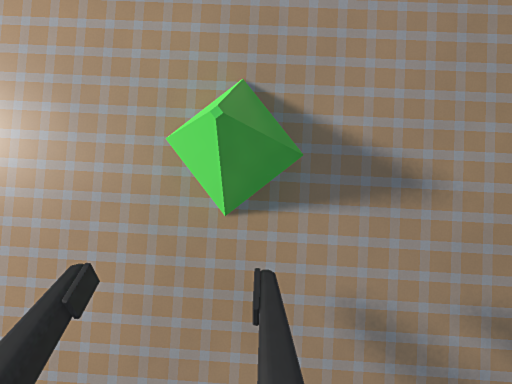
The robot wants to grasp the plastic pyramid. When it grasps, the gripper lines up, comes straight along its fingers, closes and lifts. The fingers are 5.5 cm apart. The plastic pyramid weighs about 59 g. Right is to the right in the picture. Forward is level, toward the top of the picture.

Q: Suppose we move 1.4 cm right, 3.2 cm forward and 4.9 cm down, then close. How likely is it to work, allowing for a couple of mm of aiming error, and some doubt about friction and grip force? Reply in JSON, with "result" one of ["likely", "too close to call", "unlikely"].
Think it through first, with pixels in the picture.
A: Open fingertips: (177, 186) and (284, 189)
Their height above the table: 1.1 cm
Way in: clear.
The fingers overlap it by 0.9 cm from their tips.
They meet a corner or a slope.
That's too steep for friction to hold.
Answer: {"result": "unlikely"}
